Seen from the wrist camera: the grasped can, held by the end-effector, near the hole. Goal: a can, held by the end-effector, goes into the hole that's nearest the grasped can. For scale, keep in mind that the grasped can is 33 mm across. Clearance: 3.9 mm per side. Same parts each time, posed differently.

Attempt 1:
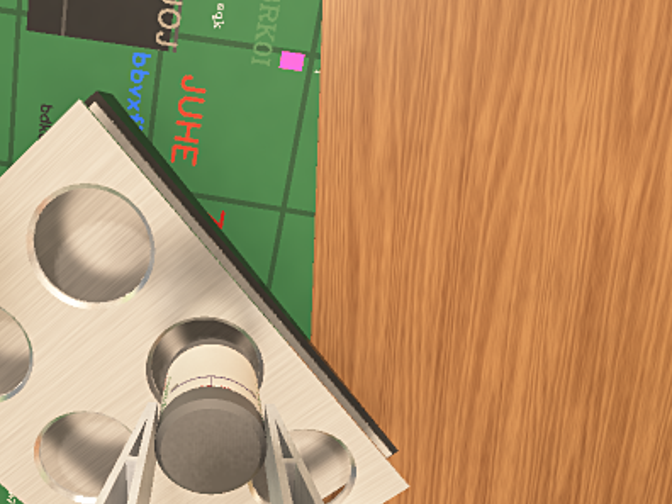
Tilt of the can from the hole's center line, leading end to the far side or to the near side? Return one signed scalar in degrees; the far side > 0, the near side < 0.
0
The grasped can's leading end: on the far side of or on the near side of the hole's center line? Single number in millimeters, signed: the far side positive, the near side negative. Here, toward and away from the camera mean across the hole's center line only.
1.4
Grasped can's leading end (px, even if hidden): (211, 377)
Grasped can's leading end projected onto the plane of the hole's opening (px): (211, 375)

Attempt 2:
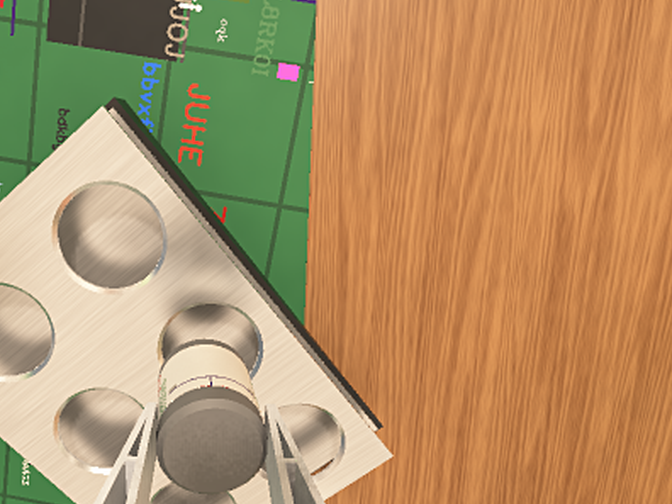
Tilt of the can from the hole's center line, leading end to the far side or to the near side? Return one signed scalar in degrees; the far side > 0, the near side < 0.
0
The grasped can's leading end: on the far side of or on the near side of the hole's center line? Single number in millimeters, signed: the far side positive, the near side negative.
-0.3
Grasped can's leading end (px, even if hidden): (203, 377)
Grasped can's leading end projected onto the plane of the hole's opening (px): (202, 350)

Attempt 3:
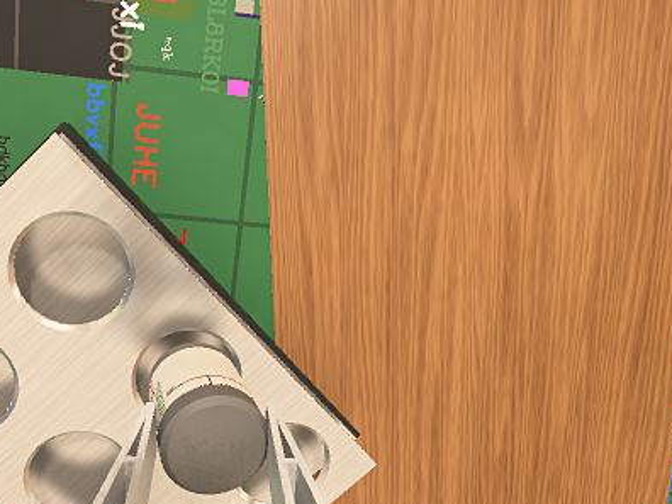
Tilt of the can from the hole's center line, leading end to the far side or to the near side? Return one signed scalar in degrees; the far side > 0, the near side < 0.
0
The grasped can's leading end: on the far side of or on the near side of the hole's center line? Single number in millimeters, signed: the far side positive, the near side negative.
-4.8
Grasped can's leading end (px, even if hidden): (191, 381)
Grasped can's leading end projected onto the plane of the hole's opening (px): (188, 368)

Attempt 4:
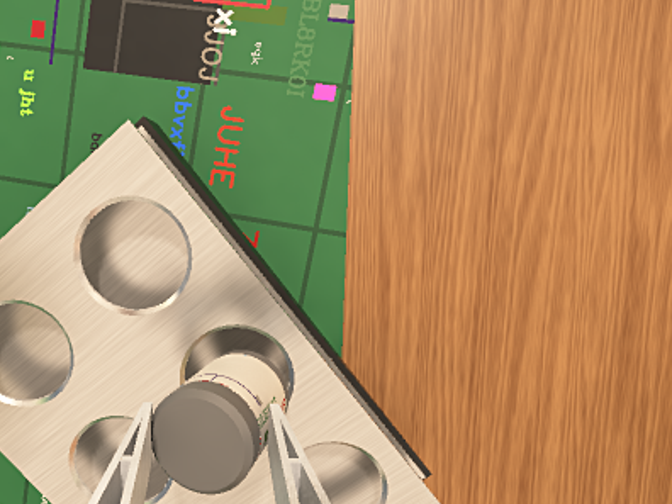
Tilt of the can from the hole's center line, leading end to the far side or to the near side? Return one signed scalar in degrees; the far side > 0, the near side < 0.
2
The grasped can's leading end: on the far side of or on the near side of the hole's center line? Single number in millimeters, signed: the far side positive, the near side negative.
1.4
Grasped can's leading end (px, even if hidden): (246, 391)
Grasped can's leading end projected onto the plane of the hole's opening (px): (246, 383)

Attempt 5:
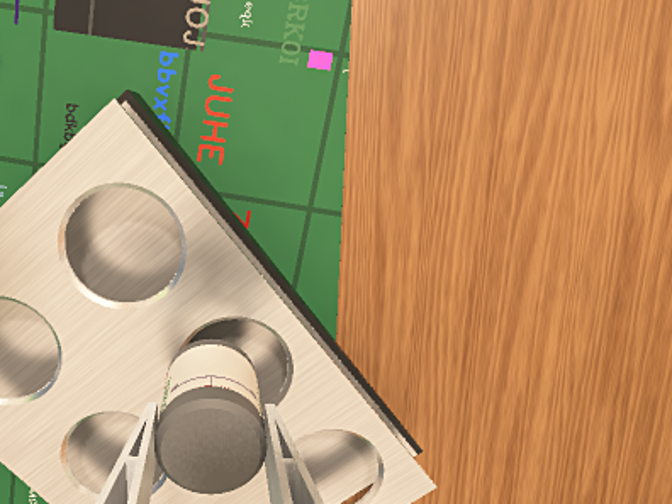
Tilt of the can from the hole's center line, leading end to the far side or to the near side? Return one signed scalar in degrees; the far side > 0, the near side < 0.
0
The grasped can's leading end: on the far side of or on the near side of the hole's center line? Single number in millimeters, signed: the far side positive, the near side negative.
1.6
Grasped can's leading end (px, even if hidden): (211, 377)
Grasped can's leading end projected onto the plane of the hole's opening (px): (211, 376)

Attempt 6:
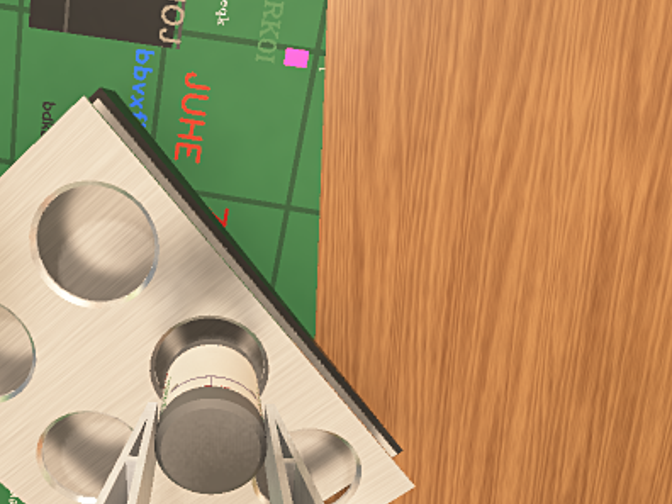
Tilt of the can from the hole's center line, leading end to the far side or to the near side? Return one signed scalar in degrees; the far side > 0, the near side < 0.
0
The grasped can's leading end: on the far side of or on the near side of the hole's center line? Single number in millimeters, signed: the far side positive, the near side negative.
2.7
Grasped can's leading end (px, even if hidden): (211, 377)
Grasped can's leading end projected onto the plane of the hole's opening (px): (211, 377)

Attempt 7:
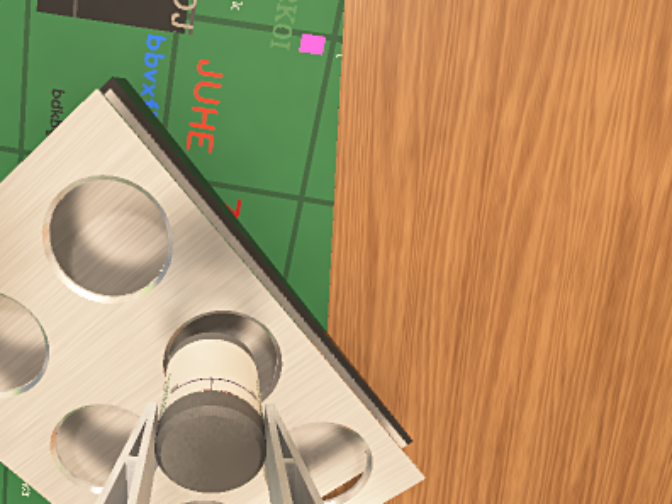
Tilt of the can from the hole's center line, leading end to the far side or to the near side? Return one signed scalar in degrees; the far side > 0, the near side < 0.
-4
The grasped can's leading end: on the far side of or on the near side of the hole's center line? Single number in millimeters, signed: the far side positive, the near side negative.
0.8
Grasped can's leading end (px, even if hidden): (211, 368)
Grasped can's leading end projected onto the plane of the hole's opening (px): (211, 367)

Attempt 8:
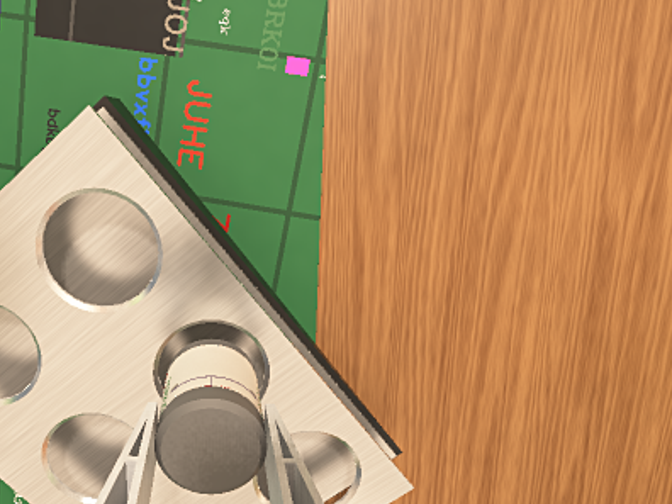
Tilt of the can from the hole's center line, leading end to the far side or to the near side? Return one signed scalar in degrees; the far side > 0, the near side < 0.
0
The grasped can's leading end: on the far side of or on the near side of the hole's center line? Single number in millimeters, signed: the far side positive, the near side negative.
0.0
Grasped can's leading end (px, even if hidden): (211, 377)
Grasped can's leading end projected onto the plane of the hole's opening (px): (211, 374)
